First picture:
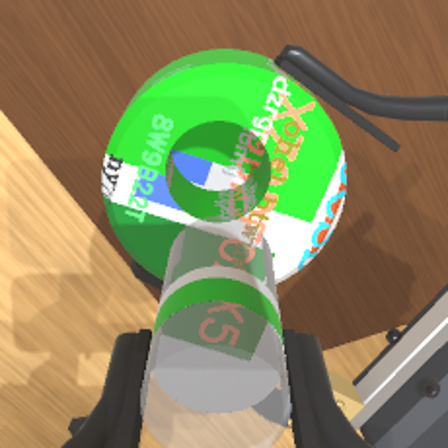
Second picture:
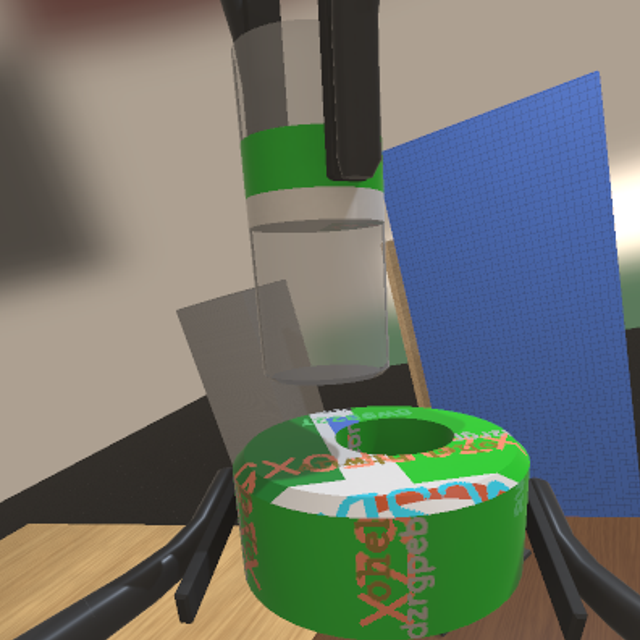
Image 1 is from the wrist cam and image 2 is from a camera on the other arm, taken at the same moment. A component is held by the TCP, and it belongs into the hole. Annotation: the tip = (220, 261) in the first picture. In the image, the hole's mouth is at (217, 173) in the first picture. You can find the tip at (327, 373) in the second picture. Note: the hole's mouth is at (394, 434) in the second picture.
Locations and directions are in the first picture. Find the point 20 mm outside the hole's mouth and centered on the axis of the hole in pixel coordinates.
(218, 207)
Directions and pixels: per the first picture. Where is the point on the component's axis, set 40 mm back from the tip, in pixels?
(215, 376)
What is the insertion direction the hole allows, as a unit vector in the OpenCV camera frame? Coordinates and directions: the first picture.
[0.06, -0.46, 0.89]
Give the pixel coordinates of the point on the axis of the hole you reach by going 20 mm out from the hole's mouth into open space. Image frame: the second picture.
(392, 331)
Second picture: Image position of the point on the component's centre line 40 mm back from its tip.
(309, 111)
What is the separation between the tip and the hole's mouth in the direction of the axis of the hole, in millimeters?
14.2 mm
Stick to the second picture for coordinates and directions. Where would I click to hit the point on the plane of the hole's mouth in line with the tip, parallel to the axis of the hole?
(331, 451)
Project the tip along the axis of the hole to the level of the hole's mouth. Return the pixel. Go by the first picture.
(220, 234)
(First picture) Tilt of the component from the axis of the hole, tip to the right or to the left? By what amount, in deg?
Right, 1°
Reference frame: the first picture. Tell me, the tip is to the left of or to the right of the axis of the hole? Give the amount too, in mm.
Right, 0.3 mm
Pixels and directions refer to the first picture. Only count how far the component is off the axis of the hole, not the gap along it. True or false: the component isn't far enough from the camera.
False
